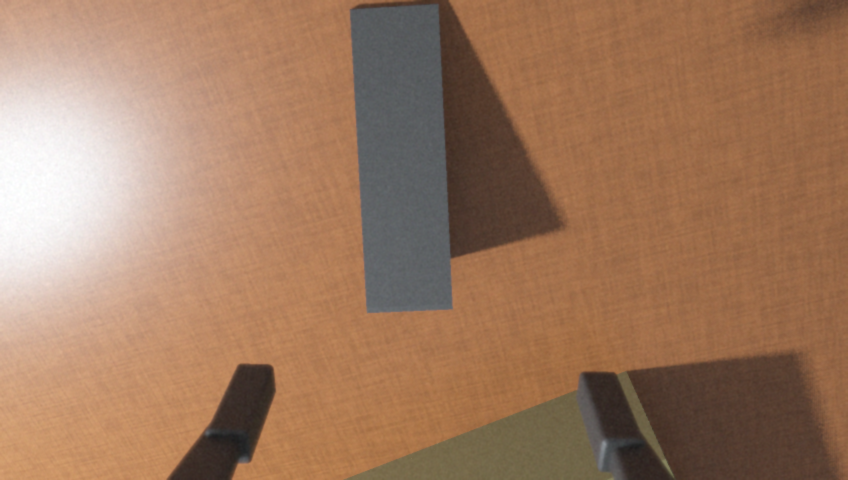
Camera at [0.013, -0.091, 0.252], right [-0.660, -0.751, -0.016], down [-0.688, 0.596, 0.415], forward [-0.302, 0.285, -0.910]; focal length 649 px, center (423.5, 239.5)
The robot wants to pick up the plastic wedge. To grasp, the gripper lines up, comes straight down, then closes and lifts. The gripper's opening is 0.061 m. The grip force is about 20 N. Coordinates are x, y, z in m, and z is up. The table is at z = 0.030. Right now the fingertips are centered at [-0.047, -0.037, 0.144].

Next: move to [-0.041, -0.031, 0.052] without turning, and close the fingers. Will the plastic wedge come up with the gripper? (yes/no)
yes

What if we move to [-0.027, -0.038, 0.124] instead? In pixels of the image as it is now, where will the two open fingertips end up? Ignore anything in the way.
[233, 265] and [509, 271]

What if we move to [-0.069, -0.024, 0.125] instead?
[321, 415] and [569, 421]

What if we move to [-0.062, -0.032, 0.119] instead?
[329, 364] and [576, 369]

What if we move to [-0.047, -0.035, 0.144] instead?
[269, 382] and [568, 388]
